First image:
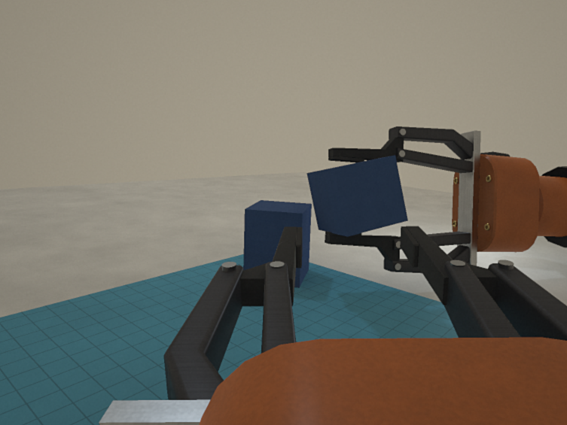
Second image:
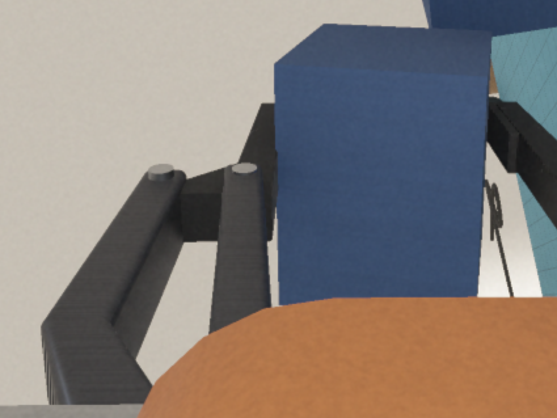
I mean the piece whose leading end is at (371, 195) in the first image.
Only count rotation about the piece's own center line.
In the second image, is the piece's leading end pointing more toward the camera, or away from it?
away
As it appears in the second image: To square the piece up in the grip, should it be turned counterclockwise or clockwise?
counterclockwise
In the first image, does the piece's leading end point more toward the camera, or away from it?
toward
